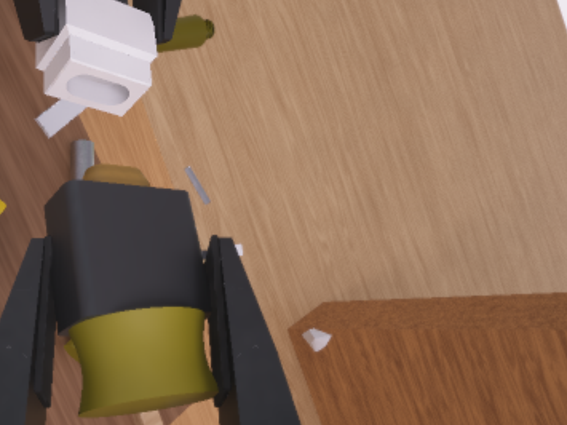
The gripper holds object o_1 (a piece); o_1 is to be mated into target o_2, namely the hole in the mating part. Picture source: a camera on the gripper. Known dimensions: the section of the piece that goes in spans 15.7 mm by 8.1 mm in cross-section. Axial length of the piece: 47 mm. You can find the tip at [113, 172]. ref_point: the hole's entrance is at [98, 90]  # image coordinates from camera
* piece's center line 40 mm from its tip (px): [145, 366]
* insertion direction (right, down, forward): [-0.07, -0.88, 0.48]
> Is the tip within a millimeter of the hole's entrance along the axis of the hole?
no
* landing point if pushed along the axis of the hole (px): [106, 68]
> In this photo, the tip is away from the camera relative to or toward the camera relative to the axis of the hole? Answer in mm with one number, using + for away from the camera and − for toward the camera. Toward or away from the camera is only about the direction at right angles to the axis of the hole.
-8.0
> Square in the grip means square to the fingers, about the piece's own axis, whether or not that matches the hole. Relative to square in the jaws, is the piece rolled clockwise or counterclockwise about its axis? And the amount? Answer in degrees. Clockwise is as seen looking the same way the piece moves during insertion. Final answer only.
clockwise, 29 degrees
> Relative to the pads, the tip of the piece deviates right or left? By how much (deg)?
left, 9 degrees
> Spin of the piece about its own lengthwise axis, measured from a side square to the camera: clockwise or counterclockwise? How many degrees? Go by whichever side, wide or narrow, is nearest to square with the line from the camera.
clockwise, 32 degrees
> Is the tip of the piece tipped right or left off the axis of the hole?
left
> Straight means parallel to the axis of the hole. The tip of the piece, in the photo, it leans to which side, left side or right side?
left
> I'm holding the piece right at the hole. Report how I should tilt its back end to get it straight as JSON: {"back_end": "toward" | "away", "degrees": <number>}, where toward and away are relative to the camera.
{"back_end": "toward", "degrees": 3}
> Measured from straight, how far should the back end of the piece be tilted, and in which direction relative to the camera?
3°, toward the camera
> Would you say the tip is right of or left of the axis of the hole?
right
